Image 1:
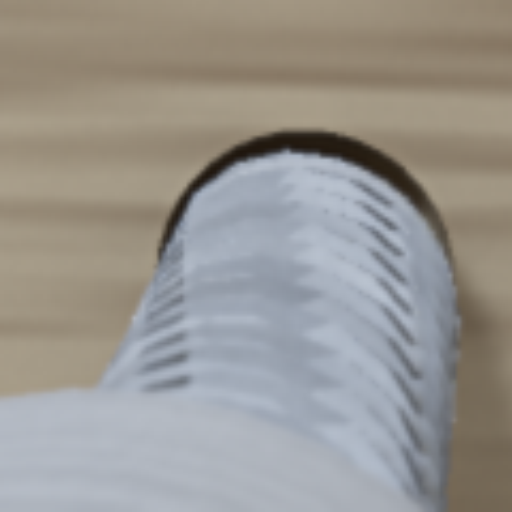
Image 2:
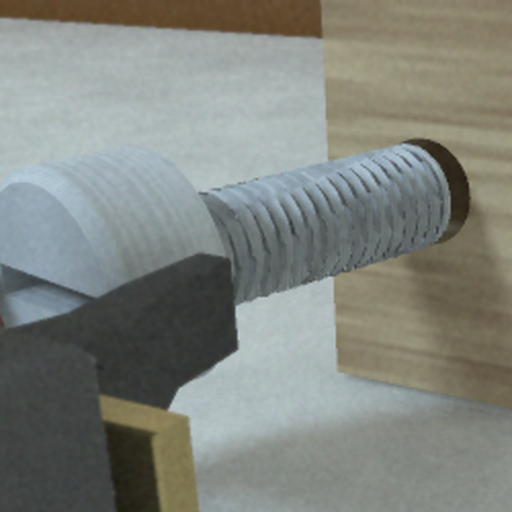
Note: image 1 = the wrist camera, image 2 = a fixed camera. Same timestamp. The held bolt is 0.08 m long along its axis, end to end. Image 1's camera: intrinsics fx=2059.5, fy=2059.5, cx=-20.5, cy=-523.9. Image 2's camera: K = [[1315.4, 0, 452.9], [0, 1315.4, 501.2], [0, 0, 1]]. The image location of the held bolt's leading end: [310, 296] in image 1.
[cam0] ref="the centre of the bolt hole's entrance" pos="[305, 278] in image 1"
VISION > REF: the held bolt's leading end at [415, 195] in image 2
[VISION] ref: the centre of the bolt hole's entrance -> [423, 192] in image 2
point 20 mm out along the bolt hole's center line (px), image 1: [349, 408]
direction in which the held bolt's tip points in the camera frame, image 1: [0.26, 0.00, 0.97]
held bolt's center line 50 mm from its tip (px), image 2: [205, 253]
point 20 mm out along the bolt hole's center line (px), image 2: [368, 215]
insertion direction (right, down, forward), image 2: [0.49, -0.39, 0.78]
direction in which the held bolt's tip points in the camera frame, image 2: [0.67, -0.34, 0.65]
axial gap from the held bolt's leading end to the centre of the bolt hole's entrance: 3 mm
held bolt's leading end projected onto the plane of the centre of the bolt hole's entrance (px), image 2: [423, 192]
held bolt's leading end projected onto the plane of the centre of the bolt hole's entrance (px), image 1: [304, 278]
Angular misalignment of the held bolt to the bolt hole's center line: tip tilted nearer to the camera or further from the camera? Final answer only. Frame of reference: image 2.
nearer
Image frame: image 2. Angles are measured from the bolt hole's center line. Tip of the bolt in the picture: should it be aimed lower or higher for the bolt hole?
higher
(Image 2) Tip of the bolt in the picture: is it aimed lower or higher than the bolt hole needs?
lower
